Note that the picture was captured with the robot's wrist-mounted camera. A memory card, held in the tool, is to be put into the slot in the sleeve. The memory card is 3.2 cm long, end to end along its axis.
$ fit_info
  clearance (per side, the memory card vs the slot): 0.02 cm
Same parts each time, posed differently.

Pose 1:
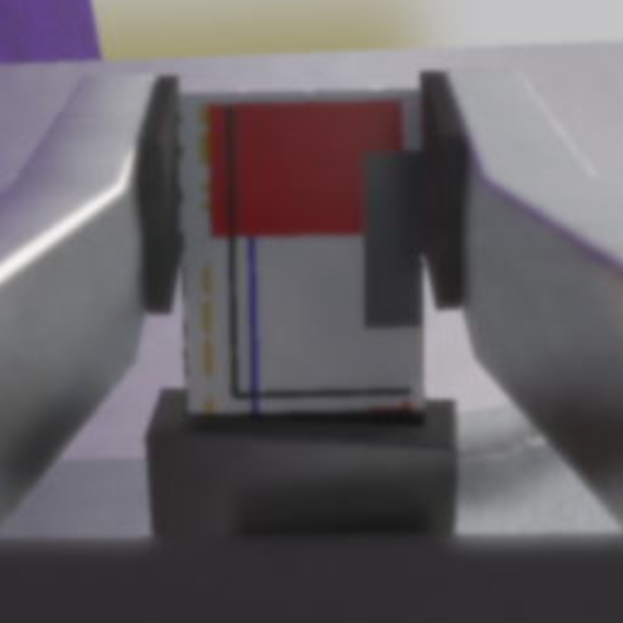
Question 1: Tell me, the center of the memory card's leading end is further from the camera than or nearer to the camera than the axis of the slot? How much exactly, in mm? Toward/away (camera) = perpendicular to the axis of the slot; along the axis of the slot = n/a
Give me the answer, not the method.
0 mm
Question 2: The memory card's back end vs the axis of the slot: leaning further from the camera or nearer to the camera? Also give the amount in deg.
18 degrees further
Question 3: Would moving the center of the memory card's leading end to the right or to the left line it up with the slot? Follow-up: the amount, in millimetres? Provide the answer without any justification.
0 mm
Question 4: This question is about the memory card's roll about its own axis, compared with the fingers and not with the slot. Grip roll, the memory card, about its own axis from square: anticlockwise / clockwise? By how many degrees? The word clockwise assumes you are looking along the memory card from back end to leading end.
3 degrees anticlockwise
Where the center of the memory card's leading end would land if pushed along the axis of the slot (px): (304, 414)
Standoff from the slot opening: 1 mm

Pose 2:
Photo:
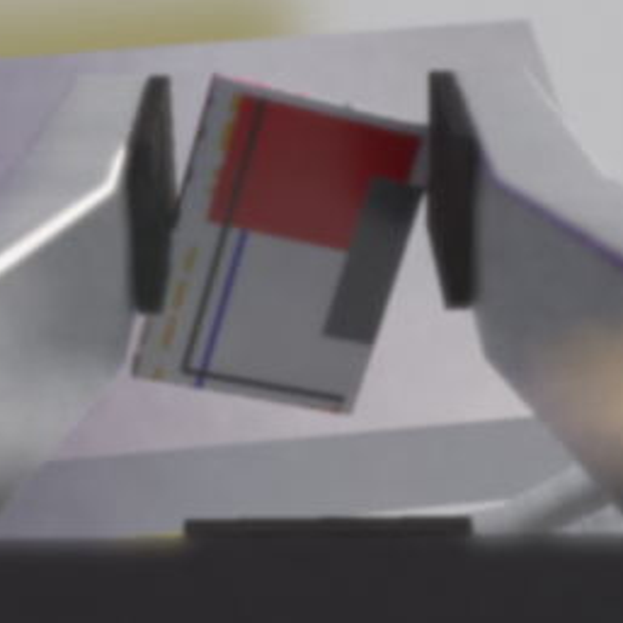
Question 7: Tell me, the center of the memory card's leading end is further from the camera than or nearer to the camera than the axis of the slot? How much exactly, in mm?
6 mm further
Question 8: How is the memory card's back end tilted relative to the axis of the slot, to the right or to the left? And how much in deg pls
18 degrees right
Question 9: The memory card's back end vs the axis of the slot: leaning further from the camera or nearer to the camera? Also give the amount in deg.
10 degrees further
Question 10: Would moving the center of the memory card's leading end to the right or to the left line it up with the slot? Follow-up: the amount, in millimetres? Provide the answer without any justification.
8 mm right
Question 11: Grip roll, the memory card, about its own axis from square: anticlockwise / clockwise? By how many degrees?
14 degrees anticlockwise
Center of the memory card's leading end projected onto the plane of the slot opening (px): (247, 510)
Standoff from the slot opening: 15 mm

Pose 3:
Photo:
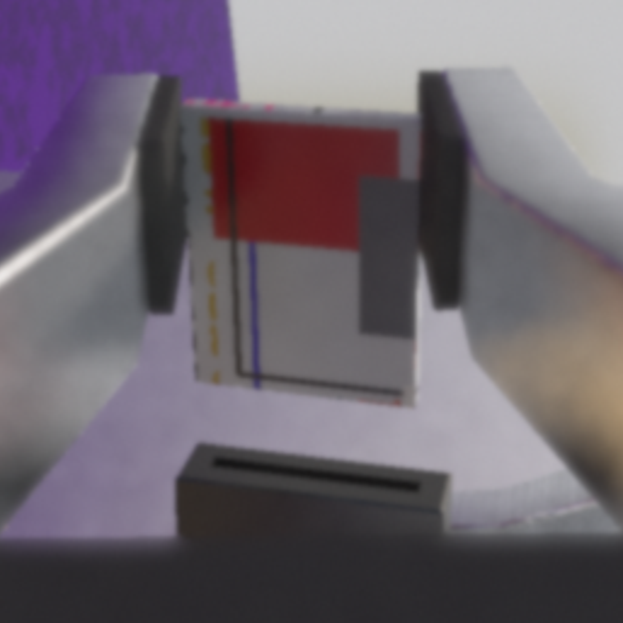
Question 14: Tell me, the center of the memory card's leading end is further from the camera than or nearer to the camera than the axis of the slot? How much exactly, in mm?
7 mm nearer
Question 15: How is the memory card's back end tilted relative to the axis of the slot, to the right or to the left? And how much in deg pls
1 degree left
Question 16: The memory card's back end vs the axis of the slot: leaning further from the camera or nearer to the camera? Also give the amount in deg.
6 degrees nearer
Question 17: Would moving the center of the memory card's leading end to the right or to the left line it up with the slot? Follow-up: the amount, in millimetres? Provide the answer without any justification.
1 mm right
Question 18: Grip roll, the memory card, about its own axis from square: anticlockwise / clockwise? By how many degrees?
14 degrees clockwise
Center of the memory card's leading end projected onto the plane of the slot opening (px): (304, 506)
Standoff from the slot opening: 14 mm

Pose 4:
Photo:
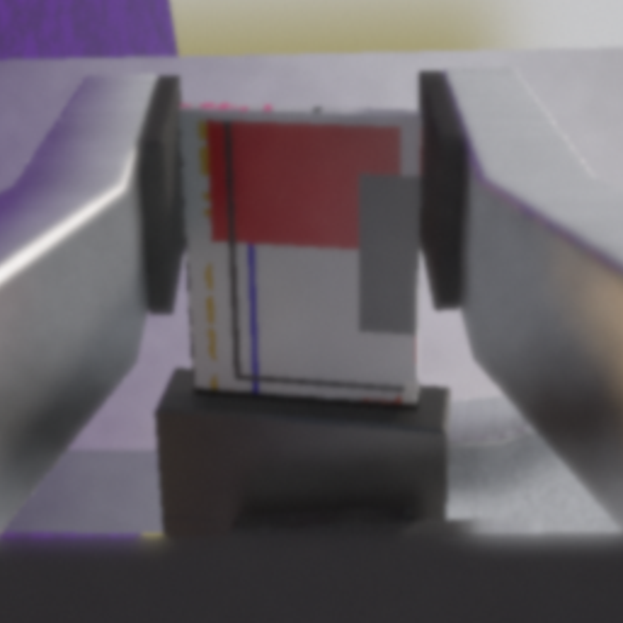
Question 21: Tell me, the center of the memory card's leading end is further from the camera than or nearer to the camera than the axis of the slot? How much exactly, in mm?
0 mm
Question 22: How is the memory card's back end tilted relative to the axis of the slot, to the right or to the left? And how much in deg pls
0 degrees
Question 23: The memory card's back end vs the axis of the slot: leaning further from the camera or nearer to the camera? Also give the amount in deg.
0 degrees
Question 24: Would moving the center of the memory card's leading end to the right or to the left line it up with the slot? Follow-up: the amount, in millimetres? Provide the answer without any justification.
0 mm
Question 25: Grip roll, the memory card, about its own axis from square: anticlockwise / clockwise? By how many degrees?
9 degrees clockwise
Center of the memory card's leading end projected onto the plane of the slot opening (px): (304, 396)
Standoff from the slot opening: 1 mm

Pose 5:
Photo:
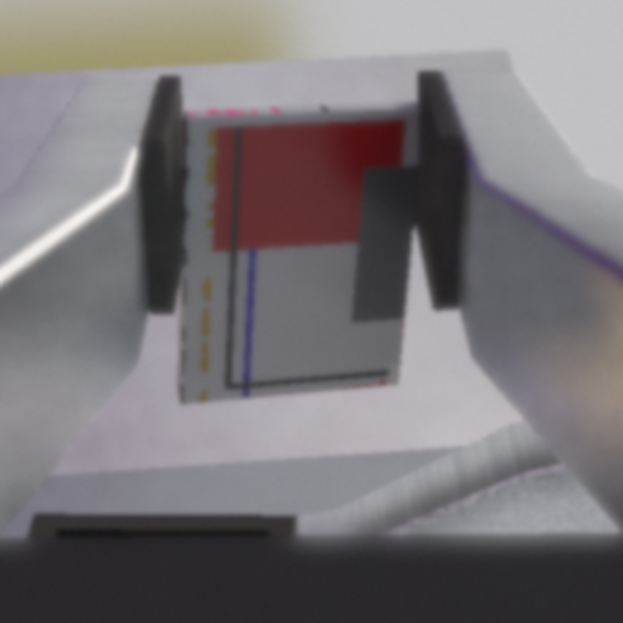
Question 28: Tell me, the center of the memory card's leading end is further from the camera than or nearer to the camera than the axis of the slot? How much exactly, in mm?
1 mm nearer
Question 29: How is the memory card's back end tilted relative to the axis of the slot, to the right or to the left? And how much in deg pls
3 degrees right
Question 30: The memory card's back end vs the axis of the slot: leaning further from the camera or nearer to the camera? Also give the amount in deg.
0 degrees
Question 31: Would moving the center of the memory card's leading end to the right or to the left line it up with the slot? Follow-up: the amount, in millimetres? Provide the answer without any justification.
14 mm left
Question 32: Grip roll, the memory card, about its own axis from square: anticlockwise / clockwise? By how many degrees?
15 degrees anticlockwise
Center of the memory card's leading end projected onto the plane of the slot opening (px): (289, 539)
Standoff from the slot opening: 19 mm
